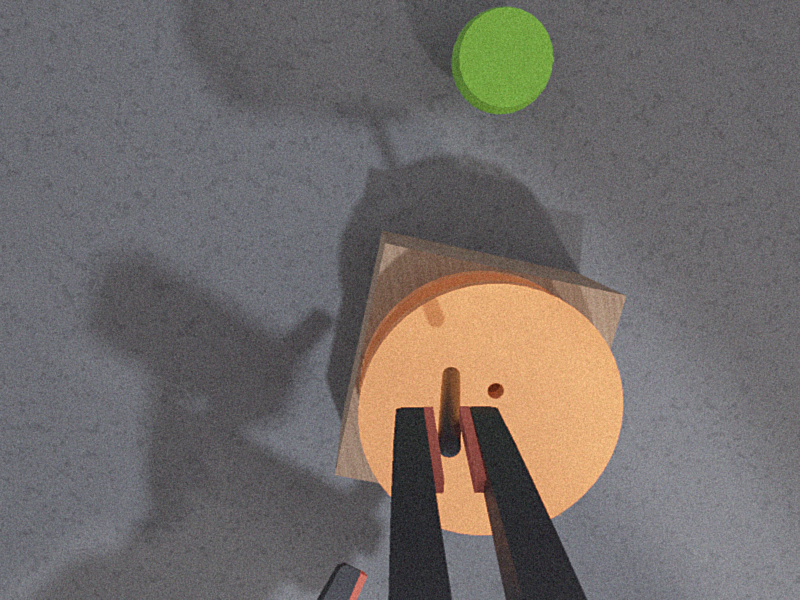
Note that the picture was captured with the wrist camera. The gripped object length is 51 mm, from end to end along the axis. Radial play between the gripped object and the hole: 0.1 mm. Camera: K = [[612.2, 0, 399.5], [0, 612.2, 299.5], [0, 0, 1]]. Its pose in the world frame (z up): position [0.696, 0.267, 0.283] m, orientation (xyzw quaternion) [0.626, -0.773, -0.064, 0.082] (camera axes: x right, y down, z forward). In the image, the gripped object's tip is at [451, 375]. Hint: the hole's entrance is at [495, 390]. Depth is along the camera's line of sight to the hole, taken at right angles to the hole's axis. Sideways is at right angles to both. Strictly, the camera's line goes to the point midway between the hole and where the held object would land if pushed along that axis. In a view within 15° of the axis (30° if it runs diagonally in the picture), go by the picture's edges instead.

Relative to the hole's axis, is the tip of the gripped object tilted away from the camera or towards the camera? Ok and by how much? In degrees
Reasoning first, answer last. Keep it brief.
Tip at [451, 375]
50 mm back along its center line: [448, 444]
If it were straight, that would be at [479, 446]
The difference has a component of 14.4 px towards the camera
At about 4.1 px/mm, that's 14.4 / 4.1 = 3.5 mm
Its back end leans asin(3.5 / 50) = 4° that way, so its tip points away from the camera
=> away, 4 deg
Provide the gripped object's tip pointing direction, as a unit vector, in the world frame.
[-0.04, -0.13, -0.99]
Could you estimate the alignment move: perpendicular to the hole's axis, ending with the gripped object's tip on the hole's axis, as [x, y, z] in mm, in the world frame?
[-17.2, -15.7, 0.0]
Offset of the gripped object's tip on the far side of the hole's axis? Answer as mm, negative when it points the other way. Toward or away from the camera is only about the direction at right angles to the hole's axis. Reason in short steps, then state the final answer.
Tip at [451, 375], hole at [495, 390]
Gap along the axis ≈ 23.0 mm
Pushed straight in, it lands at [442, 353]
Its miss has a component of 56.6 px towards the camera
Scale that way ≈ 2.74 px/mm
Offset = 56.6 / 2.74 = 20.7 mm
=> -20.7
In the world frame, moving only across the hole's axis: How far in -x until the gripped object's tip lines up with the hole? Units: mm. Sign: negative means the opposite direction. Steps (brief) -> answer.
Move right ≈ 10.8 mm, along [0.26, -0.97, 0.00]
Move away from the camera ≈ 20.7 mm, along [-0.97, -0.26, 0.00]
x: 10.8 × 0.26 + 20.7 × -0.97 = -17.3 mm
=> 17.3
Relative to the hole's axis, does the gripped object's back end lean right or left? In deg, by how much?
left, 7 deg
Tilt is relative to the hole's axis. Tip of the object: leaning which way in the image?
Right
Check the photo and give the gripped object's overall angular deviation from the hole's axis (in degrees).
8 deg
